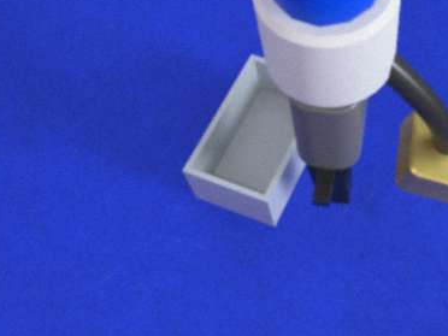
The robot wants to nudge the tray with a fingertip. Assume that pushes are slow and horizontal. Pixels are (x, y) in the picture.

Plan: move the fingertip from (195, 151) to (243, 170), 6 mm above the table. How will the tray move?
It slides, and turns counterclockwise by about 25° (seen from above).
